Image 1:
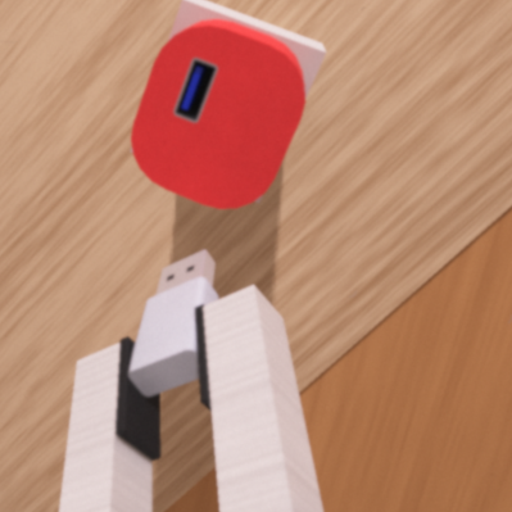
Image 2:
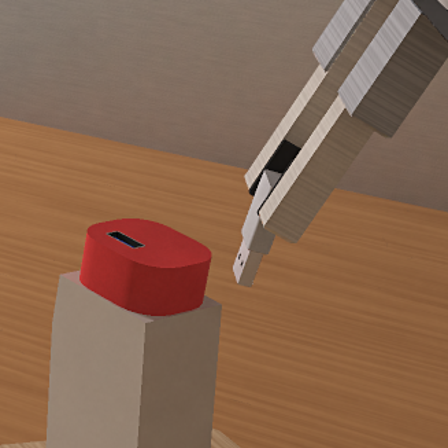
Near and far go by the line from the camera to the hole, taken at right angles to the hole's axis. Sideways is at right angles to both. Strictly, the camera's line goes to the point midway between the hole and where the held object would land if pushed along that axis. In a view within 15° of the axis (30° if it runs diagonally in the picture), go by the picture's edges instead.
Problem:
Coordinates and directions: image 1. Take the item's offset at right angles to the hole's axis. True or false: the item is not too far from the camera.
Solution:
False

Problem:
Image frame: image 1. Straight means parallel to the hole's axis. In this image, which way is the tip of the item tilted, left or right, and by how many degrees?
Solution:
Left, 5 degrees

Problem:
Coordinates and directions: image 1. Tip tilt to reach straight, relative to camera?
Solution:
7° away from the camera.

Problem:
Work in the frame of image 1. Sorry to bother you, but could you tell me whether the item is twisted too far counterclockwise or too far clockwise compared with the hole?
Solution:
Clockwise

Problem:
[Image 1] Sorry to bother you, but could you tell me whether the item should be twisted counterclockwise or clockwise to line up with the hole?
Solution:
Counterclockwise

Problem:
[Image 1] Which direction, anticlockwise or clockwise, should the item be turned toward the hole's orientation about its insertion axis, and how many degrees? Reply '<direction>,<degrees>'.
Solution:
anticlockwise,39
